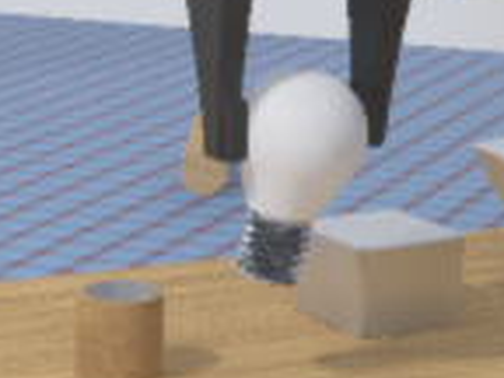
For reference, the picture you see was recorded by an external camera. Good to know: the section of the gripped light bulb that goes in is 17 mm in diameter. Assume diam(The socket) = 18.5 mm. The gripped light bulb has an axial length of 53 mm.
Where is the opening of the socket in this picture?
(119, 290)

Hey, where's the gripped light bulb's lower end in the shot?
(265, 277)

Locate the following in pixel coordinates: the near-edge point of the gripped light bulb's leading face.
(266, 285)

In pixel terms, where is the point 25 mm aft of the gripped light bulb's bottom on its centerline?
(288, 181)

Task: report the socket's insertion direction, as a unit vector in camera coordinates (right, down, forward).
[0.01, 0.97, 0.23]

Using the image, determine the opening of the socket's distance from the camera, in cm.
54.2 cm

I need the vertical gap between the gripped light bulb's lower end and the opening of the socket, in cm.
0.55

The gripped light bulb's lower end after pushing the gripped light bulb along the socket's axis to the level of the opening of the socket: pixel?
(265, 298)

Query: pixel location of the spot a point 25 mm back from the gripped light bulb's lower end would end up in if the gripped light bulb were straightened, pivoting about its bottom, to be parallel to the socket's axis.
(267, 179)

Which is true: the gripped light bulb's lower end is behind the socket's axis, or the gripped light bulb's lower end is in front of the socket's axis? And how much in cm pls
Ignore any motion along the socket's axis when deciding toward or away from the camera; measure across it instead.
Hard to tell from this view: probably between 1.50 cm in front and 0.10 cm in front. A closer look or another angle would help.

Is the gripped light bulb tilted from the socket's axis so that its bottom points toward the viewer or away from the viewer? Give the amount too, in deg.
2° toward

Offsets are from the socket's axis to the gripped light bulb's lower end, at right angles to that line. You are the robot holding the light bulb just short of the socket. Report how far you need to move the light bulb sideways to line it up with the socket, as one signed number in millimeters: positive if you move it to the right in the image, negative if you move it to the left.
-36.4 mm

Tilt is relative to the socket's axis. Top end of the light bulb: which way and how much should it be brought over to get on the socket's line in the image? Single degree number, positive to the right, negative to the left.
-12°

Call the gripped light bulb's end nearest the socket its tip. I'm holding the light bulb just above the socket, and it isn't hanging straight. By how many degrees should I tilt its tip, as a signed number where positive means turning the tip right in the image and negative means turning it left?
12°
